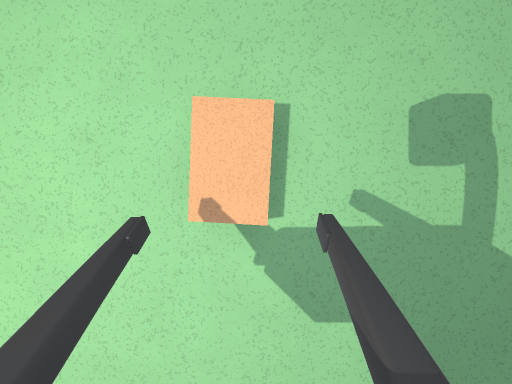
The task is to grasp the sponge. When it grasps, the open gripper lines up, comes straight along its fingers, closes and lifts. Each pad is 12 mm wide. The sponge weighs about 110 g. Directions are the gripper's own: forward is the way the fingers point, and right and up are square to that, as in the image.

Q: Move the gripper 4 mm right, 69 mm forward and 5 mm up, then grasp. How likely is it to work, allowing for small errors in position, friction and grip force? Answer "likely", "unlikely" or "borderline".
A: likely

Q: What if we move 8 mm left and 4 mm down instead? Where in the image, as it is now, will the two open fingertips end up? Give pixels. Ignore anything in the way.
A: (135, 229) and (300, 227)

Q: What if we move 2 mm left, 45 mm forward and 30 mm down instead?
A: (181, 214) and (295, 212)
